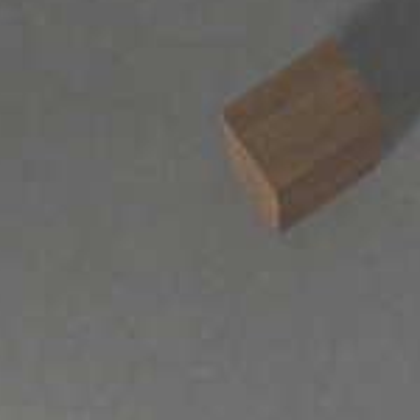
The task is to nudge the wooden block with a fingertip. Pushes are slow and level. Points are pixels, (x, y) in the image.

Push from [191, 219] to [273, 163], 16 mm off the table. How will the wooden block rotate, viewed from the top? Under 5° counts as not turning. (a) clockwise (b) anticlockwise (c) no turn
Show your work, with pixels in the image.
In the image, it goes mostly right.
The center of mass is at [303, 142].
The push's line passes through the center of mass.
Pushing right, through the center of mass, slides it with almost no turn.
Answer: c
